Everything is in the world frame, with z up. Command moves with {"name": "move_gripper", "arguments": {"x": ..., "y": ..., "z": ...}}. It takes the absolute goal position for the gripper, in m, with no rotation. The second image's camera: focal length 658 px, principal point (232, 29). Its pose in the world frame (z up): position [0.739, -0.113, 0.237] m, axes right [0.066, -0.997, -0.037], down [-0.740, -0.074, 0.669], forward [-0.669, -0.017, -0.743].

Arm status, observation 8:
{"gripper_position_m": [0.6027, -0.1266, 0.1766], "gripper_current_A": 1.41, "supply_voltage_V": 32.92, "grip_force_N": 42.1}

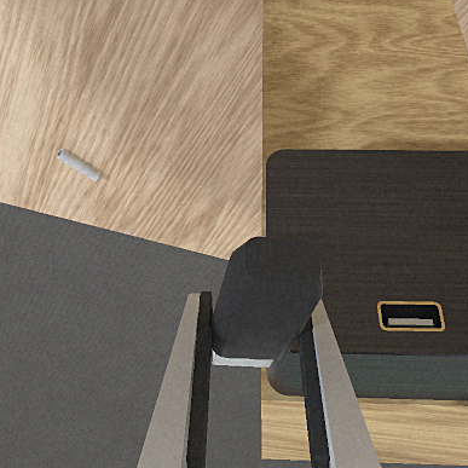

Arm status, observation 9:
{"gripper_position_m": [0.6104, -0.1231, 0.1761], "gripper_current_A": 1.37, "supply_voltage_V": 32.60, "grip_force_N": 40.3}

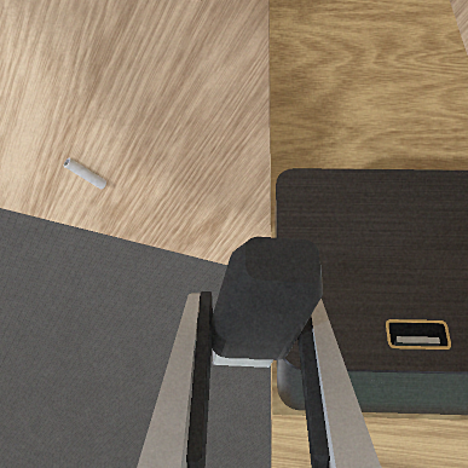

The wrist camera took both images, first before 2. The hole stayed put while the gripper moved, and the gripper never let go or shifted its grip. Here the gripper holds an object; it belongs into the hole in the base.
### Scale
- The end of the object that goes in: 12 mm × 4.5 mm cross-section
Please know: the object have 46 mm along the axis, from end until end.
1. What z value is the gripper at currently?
0.1761 m
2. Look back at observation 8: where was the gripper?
[0.6027, -0.1266, 0.1766]
